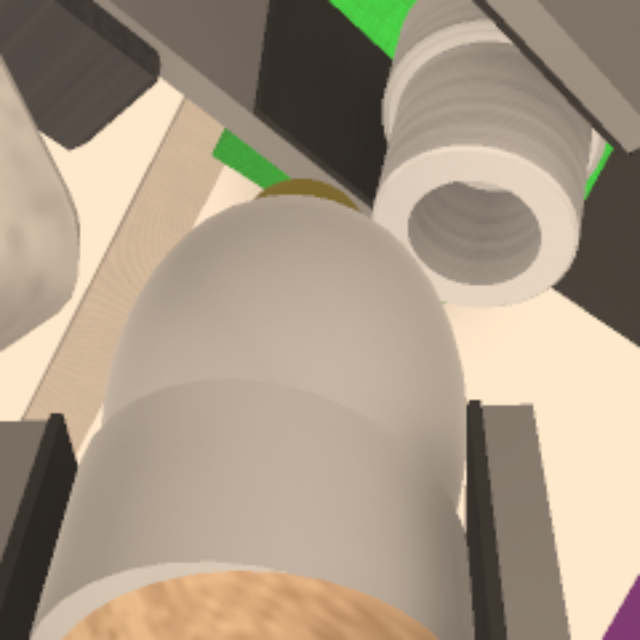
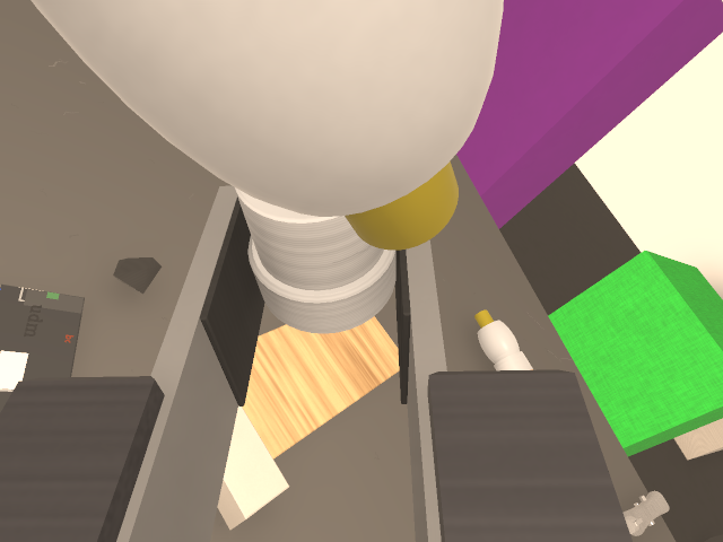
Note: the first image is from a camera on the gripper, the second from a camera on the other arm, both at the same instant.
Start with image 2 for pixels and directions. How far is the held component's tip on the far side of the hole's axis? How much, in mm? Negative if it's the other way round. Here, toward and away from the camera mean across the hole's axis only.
-11.0
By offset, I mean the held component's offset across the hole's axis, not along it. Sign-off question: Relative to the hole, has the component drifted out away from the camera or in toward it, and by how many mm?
In toward the camera, 11.0 mm
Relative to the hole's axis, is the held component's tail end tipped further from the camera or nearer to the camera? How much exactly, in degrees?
Nearer, 4 deg
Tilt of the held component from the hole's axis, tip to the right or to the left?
Right
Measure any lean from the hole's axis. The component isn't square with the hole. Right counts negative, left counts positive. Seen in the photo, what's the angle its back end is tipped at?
19°
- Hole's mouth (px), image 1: (474, 235)
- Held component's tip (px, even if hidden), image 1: (304, 238)
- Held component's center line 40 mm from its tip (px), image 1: (279, 525)
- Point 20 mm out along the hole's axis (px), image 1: (442, 407)
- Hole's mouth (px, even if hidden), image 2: (308, 163)
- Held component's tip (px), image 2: (404, 204)
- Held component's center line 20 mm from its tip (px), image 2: (325, 46)
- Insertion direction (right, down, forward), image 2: [0.05, 0.59, 0.80]
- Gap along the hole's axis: 2.8 mm
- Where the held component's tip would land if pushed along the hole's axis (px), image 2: (403, 222)
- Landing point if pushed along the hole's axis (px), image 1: (310, 216)
